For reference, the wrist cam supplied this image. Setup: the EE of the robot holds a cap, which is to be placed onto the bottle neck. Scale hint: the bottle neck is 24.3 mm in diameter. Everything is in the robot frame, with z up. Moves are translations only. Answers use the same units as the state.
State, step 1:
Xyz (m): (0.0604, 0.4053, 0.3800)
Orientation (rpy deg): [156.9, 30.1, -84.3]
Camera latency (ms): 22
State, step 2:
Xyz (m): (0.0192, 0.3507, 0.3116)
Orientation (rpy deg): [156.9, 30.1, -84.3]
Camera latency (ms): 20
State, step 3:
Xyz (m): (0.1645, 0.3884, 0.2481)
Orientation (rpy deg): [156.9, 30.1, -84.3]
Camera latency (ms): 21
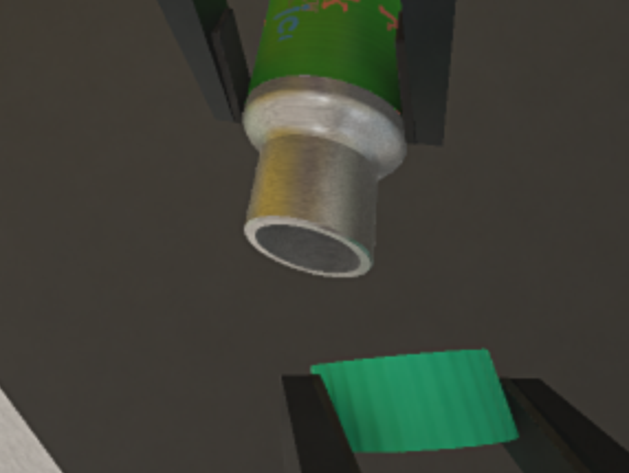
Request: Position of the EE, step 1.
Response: (0.0604, 0.4053, 0.3800)
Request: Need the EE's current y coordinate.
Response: 0.3884
